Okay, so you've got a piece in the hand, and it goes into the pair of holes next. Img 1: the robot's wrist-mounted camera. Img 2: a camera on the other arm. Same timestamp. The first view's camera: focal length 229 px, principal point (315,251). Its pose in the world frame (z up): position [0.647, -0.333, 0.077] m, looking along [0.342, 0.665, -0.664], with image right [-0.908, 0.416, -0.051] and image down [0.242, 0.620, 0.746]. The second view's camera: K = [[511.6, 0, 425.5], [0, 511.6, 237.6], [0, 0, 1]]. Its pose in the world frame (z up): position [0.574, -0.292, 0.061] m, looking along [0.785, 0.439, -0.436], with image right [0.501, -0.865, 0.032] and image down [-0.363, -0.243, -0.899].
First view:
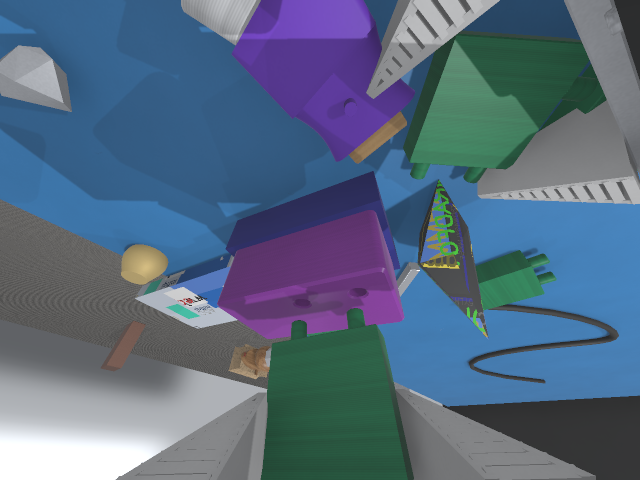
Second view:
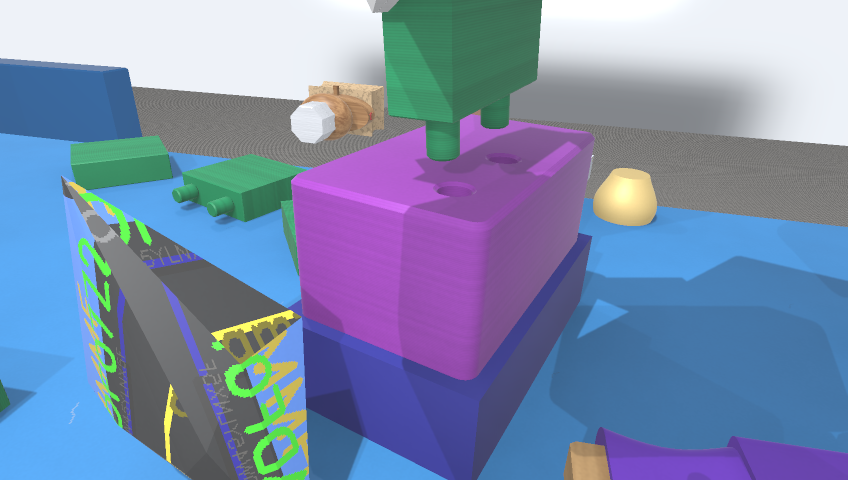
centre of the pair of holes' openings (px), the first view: (328,299)
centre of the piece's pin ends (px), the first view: (325,317)
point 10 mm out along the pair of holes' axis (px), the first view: (328,319)
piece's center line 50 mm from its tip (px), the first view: (333,462)
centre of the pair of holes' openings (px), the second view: (481,172)
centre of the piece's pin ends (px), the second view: (471,140)
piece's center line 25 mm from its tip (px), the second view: (472,30)
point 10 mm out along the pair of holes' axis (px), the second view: (484,131)
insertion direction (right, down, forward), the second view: [-0.03, 0.90, 0.44]
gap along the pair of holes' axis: 6.4 mm
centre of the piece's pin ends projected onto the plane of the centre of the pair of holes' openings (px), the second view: (469,164)
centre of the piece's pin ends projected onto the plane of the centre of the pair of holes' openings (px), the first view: (326,305)
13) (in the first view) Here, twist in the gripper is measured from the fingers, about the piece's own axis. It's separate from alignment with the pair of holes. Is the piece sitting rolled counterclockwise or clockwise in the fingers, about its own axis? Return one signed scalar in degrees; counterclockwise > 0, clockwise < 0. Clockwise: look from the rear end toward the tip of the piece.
23
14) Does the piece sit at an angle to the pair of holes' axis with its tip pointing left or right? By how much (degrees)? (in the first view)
left, 4 deg
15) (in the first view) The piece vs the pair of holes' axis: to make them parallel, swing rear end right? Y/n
no
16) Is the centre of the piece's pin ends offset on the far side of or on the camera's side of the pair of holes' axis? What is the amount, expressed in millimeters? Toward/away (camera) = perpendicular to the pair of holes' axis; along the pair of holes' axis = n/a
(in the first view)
far side, 5.9 mm
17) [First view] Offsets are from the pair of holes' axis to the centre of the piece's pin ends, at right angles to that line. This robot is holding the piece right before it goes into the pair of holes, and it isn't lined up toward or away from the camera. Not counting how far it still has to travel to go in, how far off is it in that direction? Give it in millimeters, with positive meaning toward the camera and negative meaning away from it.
-5.9 mm
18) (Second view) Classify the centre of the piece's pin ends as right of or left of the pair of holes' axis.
left
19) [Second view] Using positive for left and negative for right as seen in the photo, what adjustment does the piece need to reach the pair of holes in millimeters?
-3.1 mm
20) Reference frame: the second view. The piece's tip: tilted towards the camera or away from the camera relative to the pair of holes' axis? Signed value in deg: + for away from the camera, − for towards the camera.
2
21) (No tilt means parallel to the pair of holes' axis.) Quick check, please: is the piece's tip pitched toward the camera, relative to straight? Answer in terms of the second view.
No
